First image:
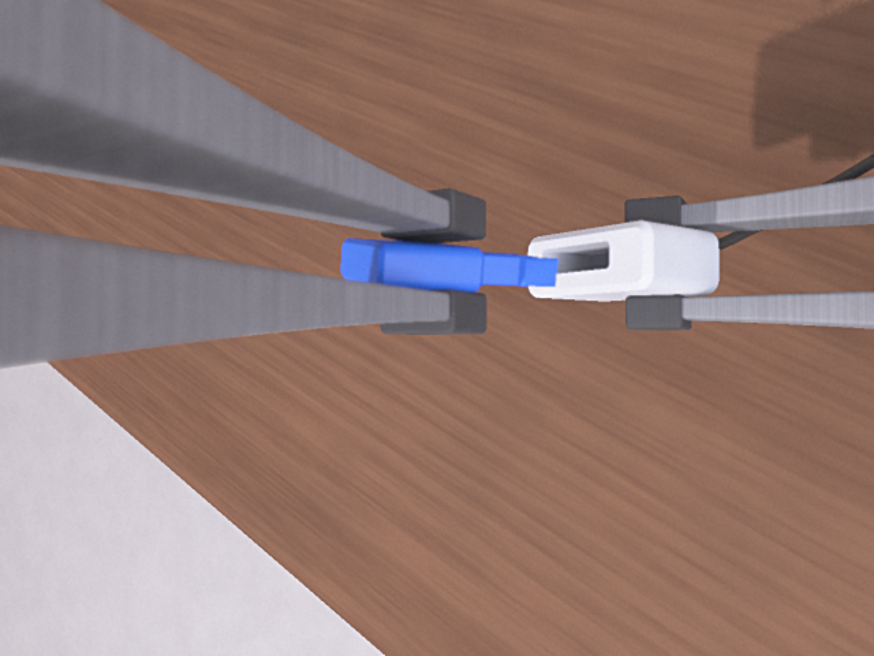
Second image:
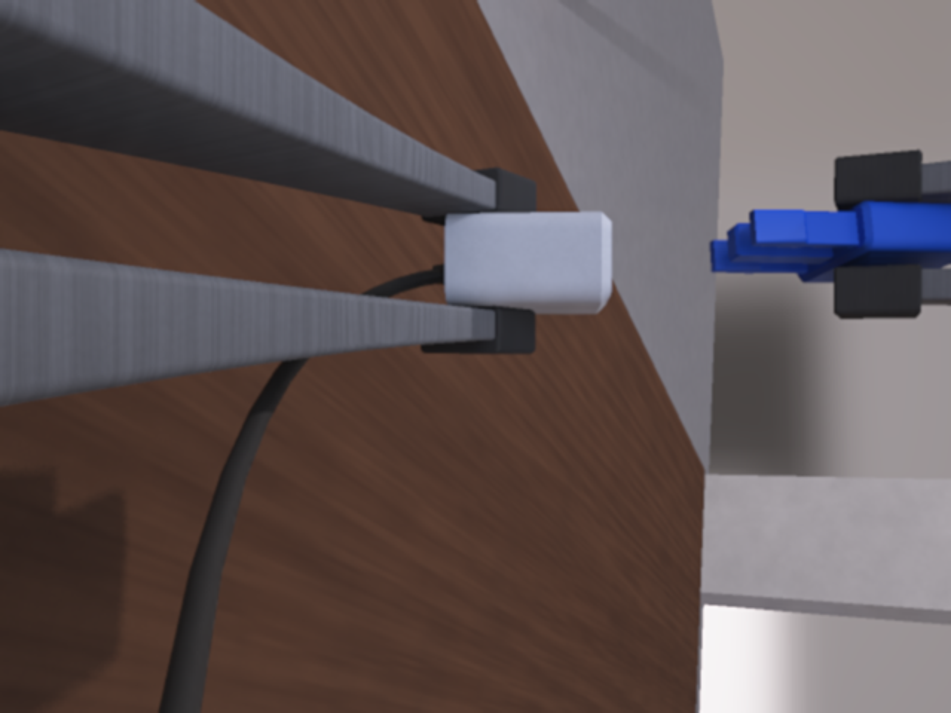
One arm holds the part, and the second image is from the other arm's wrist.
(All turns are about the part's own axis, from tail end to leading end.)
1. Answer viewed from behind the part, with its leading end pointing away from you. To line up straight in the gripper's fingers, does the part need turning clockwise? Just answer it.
No
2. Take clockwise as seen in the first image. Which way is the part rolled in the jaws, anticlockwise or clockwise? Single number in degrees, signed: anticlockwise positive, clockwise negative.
-10
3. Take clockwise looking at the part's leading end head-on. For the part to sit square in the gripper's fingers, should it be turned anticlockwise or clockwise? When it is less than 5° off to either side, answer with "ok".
Clockwise
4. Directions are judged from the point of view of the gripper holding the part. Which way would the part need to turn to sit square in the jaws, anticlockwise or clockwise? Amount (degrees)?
10° anticlockwise
